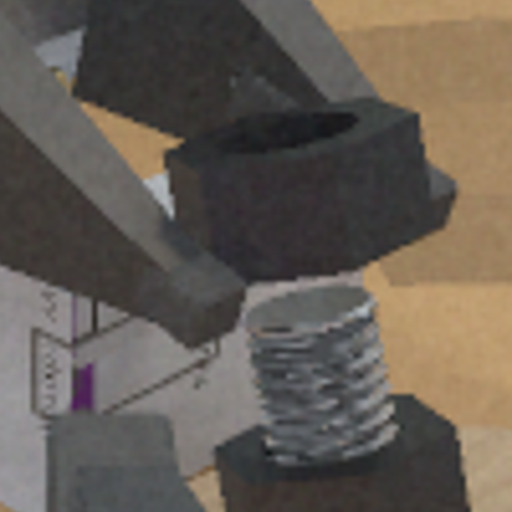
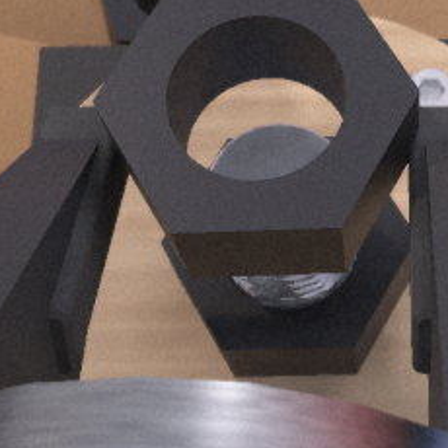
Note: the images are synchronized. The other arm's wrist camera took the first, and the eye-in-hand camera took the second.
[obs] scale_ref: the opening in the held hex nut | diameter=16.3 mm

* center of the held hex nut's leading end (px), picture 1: (307, 247)
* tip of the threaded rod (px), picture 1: (307, 305)
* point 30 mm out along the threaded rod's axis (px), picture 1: (261, 52)
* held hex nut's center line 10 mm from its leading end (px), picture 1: (292, 163)
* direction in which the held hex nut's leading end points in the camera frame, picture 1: [0.23, 0.92, 0.32]
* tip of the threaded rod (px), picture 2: (278, 189)
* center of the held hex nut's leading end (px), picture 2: (268, 152)
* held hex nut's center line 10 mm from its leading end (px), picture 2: (259, 112)
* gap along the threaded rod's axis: 7.0 mm
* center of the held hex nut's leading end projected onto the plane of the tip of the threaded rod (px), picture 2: (274, 177)
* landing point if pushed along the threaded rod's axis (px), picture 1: (318, 305)
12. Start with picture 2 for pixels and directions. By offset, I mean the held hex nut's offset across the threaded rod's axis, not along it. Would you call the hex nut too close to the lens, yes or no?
No
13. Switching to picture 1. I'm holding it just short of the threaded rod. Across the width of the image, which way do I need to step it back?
To the left.
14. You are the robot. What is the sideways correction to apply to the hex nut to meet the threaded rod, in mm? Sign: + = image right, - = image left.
-1.2 mm
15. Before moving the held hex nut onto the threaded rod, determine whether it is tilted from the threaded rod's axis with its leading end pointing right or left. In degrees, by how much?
0°
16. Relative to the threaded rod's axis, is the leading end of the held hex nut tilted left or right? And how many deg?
0°
